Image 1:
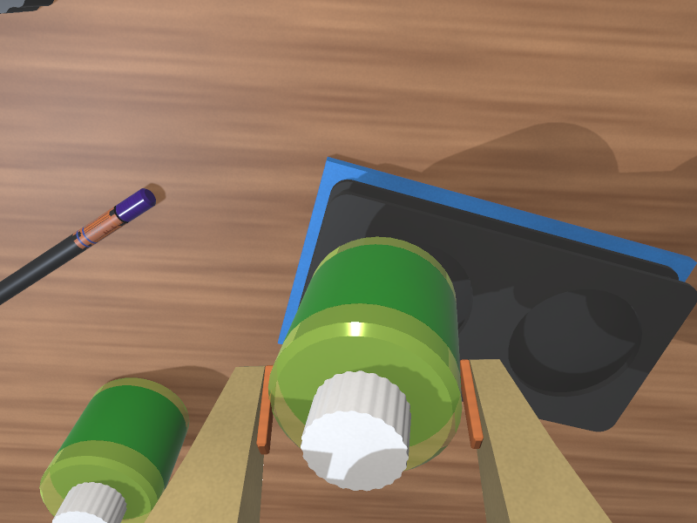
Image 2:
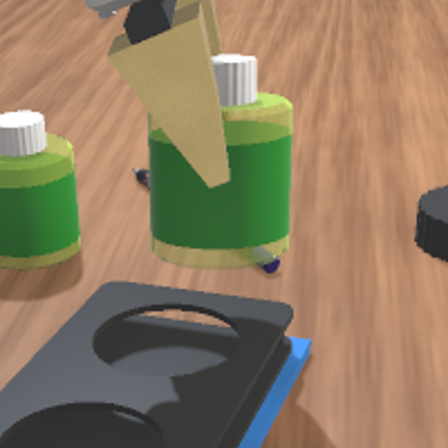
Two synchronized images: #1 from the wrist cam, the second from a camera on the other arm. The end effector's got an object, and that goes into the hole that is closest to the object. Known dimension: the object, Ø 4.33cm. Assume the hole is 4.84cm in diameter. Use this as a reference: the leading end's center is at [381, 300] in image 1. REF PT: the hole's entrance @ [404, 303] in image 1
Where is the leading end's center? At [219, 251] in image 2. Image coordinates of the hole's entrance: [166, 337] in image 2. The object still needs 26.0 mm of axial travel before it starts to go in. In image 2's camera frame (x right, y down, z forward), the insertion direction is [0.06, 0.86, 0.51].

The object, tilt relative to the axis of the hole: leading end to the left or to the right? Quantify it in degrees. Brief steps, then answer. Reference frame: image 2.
Leading end at [219, 251]
50 mm back along its center line: [219, 89]
If it were straight, that would be at [218, 94]
The difference has a component of 2.4 px to the right
At about 3.41 px/mm, that's 2.4 / 3.41 = 0.7 mm
Its rear end leans asin(0.7 / 50) = 1° that way, so its leading end points to the left
Final answer: Left, 1°
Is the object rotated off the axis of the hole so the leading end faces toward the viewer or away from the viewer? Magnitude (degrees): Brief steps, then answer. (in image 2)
If it were straight, the object would be seen about 66° from end-on
It's seen about 74° from end-on
Its rear end leans 74 - 66 = 8° away from the viewer, so its leading end points toward the viewer
Final answer: Toward, 8°
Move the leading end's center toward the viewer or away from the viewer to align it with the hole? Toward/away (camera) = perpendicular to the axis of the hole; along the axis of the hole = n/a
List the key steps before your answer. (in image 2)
Image 2: leading end at [219, 251], hole at [166, 337]
Image 1: leading end at [381, 300], hole at [404, 303]
Let g be the gap along the axis, d the offset away from image 2's camera, and s the offset to the right in image 2
s ≈ 17.8 mm
In image 2 it looks 26.5 mm out along the axis: 0.87 g + 0.48 d - 0.01 s = 26.5
In image 1 it looks -6.4 mm across the axis (right is positive): -1.0 d + 0.1 s = -6.4
Solving: g = 26.2 mm, d = 8.2 mm
Final answer: Toward
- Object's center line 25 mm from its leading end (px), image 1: [372, 351]
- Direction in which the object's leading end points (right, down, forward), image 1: [0.15, -0.45, 0.88]
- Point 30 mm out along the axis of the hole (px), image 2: [162, 253]
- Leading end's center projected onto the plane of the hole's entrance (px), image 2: [220, 324]
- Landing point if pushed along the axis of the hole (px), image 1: [378, 260]
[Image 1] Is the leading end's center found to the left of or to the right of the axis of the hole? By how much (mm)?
Left, 7.1 mm
